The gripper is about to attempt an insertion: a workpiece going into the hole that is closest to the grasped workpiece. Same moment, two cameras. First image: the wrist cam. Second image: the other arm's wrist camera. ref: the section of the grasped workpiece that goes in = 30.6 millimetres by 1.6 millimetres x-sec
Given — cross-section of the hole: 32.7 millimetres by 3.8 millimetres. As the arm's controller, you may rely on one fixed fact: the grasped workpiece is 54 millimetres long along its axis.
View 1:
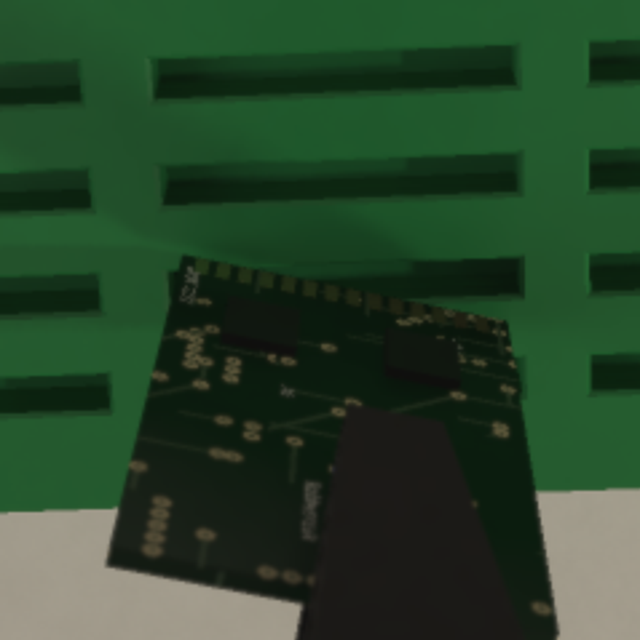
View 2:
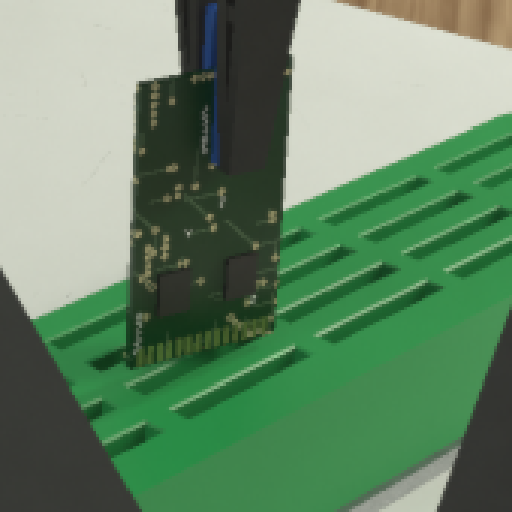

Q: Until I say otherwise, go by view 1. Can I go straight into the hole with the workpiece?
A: Not yet. Twist the workpiece 15° anticlockwise, as seen from its tail end. Then slide it straight in.
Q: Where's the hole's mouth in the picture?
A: (344, 284)
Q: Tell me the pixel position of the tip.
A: (344, 294)
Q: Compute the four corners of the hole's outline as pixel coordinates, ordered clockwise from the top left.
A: (166, 272), (520, 258), (520, 296), (169, 309)
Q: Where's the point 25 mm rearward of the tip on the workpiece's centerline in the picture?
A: (339, 411)
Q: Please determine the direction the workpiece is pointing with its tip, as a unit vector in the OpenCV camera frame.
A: [0.00, -0.33, 0.95]
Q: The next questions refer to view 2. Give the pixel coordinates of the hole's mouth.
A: (199, 358)
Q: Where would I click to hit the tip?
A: (200, 350)
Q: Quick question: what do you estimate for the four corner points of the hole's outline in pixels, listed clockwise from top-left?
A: (128, 385), (251, 325), (267, 333), (143, 393)
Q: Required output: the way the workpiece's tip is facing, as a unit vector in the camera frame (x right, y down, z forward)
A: [0.03, 0.92, 0.39]
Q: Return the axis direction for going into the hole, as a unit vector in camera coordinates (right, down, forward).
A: [0.02, 0.92, 0.39]
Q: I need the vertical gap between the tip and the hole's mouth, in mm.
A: 1.9 mm
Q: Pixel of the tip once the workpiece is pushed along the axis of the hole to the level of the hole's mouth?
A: (200, 359)
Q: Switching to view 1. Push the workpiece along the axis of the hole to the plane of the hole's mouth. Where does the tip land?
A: (344, 287)
